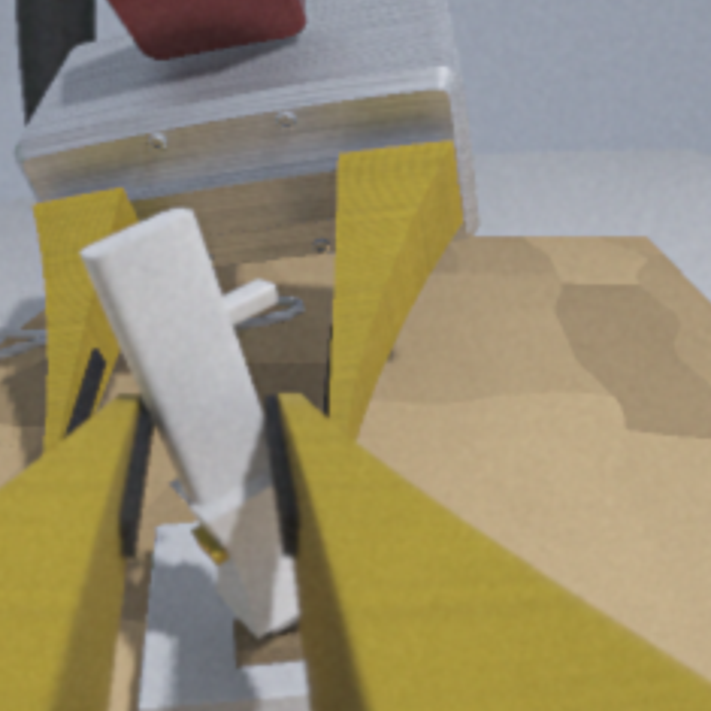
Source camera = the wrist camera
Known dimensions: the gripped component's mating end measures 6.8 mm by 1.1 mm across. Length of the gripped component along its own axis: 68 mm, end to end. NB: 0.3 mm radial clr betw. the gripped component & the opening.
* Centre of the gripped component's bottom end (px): [288, 622]
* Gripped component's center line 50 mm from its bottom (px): [183, 354]
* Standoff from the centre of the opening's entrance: 1.6 mm
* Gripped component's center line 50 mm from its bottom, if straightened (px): [263, 332]
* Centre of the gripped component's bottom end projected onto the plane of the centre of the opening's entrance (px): [289, 630]

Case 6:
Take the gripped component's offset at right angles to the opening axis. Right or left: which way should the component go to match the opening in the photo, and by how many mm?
Left, 2.3 mm

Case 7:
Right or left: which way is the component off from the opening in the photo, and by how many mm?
Right, 2.3 mm

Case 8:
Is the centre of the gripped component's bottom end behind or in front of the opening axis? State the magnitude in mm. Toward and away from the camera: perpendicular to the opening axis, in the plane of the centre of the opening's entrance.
In front, 0.2 mm

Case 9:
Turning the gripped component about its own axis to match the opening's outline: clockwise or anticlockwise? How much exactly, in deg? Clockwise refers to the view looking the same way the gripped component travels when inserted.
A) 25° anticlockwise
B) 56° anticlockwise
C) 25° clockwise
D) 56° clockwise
C

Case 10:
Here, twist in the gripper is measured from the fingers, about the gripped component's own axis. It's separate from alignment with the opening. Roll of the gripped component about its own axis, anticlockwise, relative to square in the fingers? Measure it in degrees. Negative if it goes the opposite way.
25

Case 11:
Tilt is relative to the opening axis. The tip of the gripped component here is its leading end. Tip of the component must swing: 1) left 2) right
1

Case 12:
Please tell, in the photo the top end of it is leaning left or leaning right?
left

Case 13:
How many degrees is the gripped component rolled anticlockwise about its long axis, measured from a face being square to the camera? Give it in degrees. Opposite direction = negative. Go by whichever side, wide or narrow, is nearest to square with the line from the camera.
16

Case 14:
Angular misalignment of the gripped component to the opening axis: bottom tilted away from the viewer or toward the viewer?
Away

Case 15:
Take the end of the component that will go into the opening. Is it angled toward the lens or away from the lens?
Away from the lens
